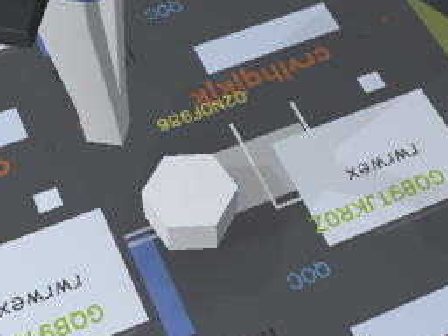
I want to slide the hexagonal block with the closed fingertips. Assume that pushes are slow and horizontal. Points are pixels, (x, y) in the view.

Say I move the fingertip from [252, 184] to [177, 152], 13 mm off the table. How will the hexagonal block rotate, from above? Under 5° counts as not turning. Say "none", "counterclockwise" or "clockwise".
counterclockwise
